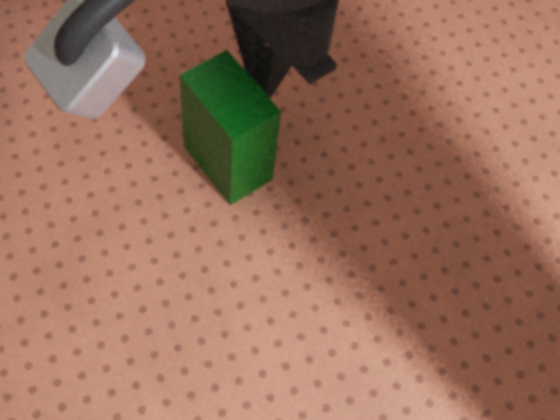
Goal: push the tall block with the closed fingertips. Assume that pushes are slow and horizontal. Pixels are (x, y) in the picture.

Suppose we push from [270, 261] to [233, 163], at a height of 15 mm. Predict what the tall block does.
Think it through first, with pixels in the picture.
In the picture, it goes mostly up.
The center of mass is at [228, 130]. Projected to the push's height, it's at [228, 150].
The push's line passes through the center of mass.
Pushing up, through the center of mass, slides it with almost no turn.
Answer: It slides along with almost no turn.
